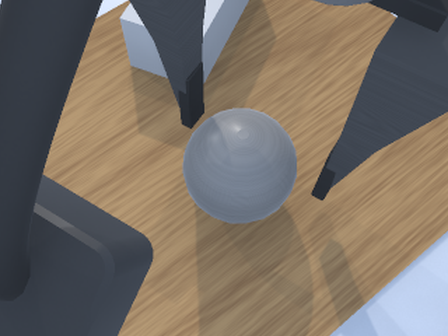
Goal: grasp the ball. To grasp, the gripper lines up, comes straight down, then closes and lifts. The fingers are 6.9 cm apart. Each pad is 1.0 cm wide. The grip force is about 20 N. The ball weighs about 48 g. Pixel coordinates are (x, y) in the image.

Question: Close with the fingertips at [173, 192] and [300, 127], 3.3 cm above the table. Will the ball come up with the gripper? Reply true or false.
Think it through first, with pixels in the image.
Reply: Way in: clear.
The fingers overlap it by 2.1 cm from their tips.
Width at the pads: 5.1 cm
Once gripped, the pads press on it about 10° from head-on.
Weight: about 48 g
Center of mass: [239, 167], 0.1 cm horizontally from the middle of where it's gripped
The pads can hold that.
Answer: true
